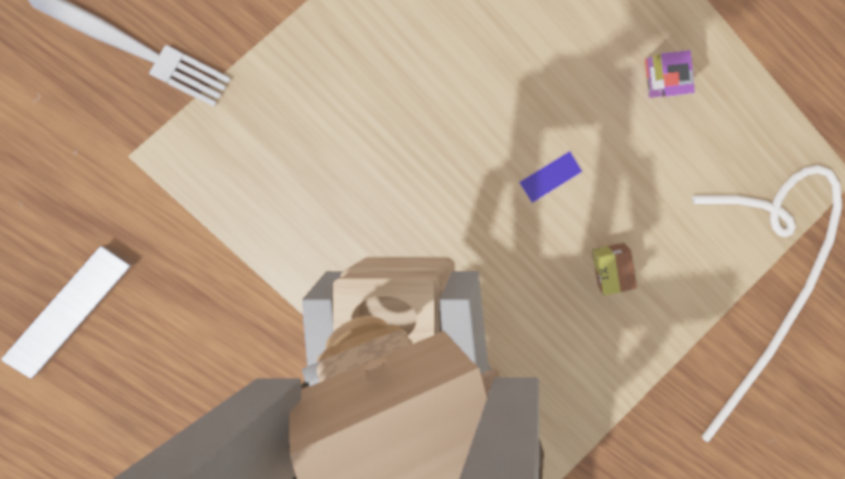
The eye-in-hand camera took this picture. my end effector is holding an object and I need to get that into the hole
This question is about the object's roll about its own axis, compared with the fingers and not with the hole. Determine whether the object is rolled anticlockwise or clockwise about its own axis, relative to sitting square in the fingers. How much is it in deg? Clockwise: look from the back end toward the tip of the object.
15 degrees anticlockwise
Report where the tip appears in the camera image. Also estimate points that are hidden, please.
(357, 338)
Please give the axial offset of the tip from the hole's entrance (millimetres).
9.1
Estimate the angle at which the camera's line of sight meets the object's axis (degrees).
18
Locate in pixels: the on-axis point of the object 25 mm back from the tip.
(368, 363)
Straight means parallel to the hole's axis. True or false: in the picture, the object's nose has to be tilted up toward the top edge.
True
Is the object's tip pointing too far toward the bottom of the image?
Yes
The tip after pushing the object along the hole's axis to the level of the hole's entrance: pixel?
(368, 328)
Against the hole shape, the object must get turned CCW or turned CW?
CW
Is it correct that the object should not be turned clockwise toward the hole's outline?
No
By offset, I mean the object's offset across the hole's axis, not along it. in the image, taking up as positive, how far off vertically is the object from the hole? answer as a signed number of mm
-2.6 mm
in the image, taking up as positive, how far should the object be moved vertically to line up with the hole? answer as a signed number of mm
+2.6 mm
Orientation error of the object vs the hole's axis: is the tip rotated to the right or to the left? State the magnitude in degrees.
27 degrees left
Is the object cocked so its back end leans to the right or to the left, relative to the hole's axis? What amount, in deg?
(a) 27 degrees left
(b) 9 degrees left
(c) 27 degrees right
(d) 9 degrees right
c
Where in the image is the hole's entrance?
(383, 320)
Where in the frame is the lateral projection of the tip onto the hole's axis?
(373, 329)
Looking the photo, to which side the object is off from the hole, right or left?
Left
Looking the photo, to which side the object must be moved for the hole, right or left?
Right
